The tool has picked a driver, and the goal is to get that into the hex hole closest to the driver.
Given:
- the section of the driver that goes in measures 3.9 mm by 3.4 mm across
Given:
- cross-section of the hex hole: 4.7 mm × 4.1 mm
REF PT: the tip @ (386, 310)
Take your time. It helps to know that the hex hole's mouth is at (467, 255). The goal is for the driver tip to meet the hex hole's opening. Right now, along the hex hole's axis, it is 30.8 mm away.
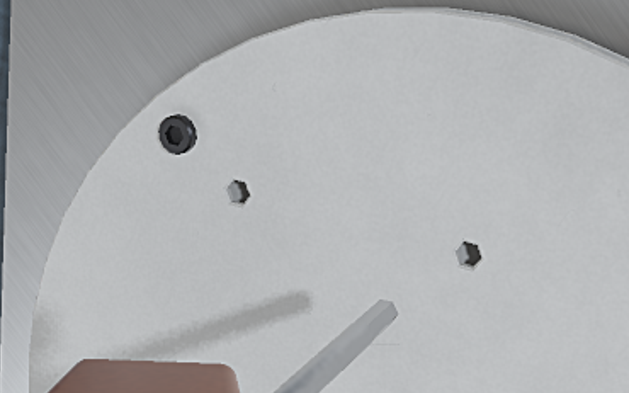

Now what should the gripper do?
Tilt the driver's back end 3° toward the top of the picture, pivoting on its tip. Roll it 5° clockwise, as seen from its back end. Move the driver 2.9 mm to the right and 1.1 mm toward the top of the picture. Then guide it straight in.
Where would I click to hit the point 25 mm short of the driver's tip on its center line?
(315, 375)
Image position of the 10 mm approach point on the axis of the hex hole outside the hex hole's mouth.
(449, 270)
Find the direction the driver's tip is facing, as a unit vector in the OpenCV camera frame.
[0.39, -0.41, 0.82]
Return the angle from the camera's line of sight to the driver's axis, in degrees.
29°
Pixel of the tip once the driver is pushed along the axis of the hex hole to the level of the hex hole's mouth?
(450, 260)
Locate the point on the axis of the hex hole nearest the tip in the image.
(405, 306)
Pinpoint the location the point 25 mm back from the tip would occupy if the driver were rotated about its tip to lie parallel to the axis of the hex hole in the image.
(318, 364)
